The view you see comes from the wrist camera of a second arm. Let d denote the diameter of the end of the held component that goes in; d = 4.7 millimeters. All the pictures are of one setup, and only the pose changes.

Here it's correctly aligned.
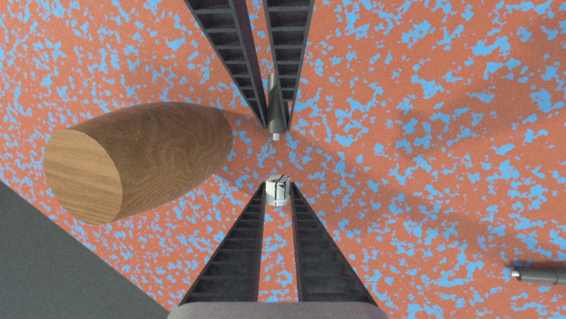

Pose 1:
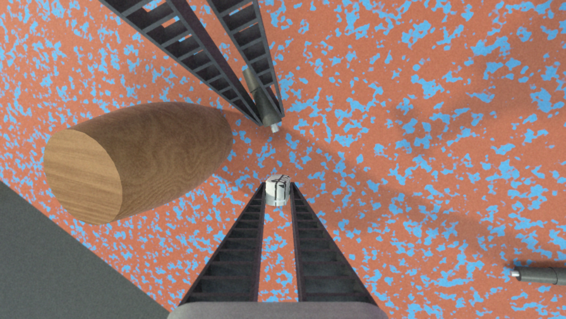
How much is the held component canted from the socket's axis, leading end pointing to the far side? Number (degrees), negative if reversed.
-4
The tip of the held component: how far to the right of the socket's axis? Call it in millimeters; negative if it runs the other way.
-0.2
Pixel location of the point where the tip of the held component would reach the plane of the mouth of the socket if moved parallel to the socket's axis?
[274, 183]

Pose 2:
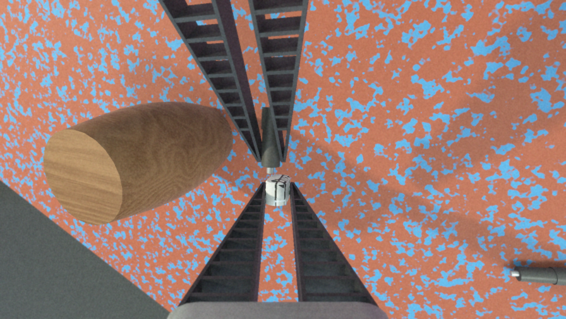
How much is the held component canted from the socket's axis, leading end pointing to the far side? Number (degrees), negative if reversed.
2
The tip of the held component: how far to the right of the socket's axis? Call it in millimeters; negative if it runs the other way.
-3.2
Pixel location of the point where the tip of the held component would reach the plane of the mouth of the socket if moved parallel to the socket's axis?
[269, 184]

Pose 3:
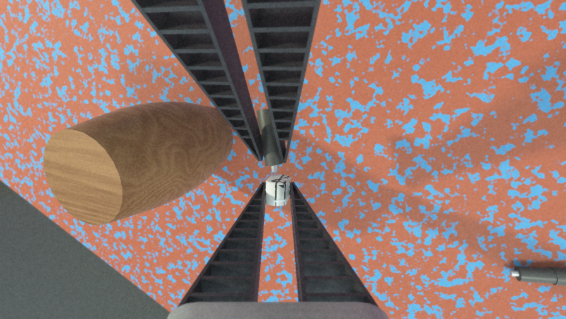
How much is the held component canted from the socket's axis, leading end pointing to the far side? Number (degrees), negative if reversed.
-4
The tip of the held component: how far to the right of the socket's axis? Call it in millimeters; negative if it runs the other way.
0.1
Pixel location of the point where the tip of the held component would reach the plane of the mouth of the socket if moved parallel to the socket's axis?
[274, 181]

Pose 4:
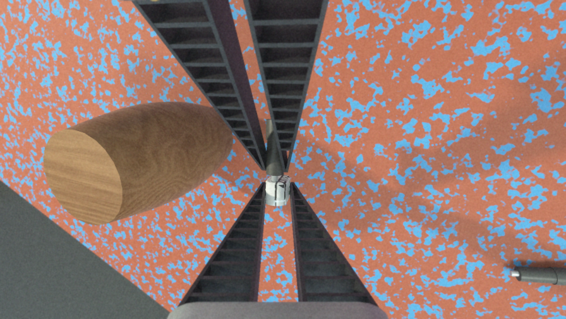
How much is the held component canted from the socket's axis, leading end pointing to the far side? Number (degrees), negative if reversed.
0
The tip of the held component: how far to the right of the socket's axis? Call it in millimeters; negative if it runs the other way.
0.0
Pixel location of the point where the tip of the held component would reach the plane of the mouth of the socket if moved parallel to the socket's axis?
[274, 181]

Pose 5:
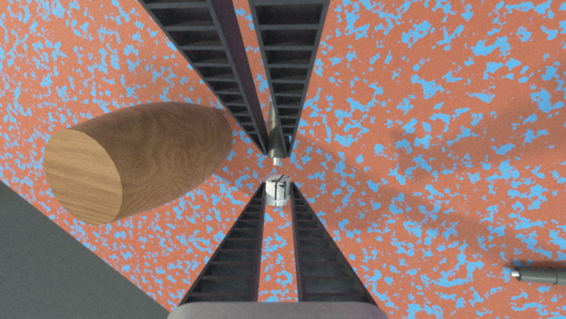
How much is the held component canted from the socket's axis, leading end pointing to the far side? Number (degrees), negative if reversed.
-12
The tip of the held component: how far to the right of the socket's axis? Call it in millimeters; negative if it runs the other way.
0.8
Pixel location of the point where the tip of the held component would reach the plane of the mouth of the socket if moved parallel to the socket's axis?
[275, 182]

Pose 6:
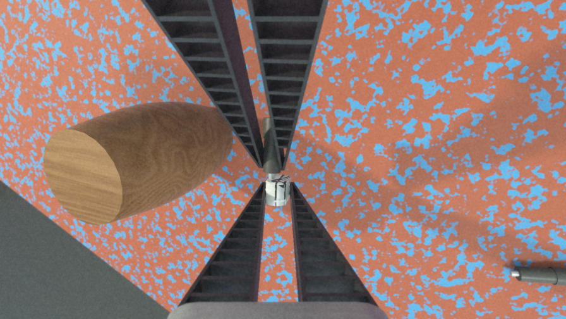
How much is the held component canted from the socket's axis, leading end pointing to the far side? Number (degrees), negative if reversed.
0
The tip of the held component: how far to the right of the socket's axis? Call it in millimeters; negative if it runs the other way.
-2.2
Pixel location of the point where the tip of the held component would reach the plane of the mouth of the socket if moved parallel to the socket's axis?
[271, 180]

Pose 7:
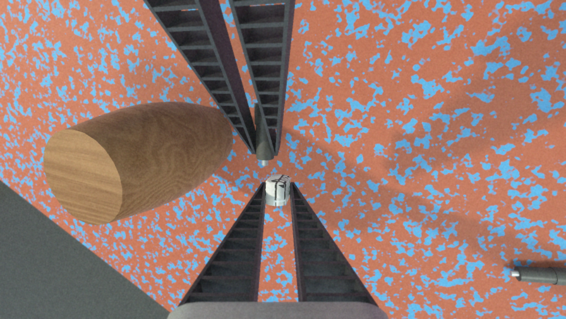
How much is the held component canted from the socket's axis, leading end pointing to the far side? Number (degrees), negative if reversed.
7
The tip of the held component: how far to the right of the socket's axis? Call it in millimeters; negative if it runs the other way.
-7.1
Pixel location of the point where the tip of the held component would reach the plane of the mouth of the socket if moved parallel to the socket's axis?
[264, 179]
